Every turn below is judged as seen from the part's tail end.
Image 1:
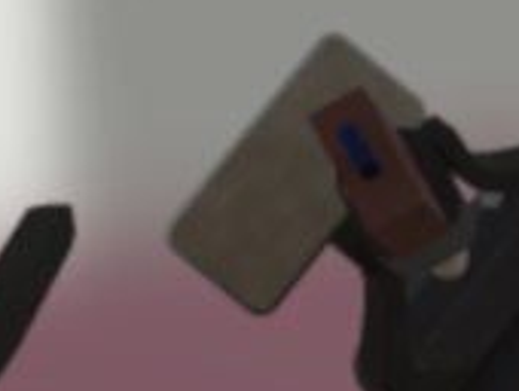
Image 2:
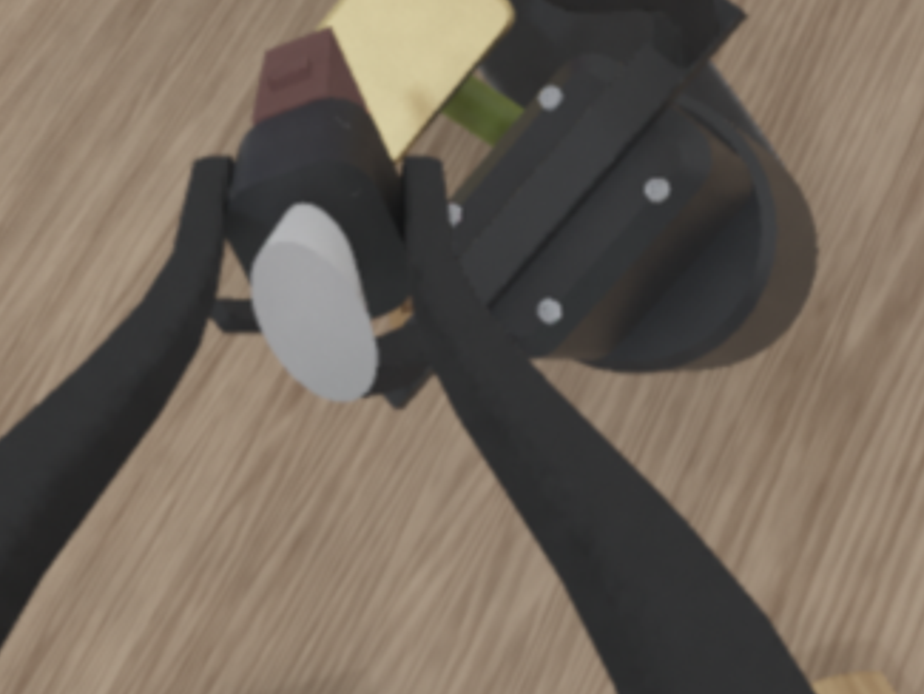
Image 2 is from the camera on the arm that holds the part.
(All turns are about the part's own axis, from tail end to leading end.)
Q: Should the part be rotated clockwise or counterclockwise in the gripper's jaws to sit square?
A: Clockwise
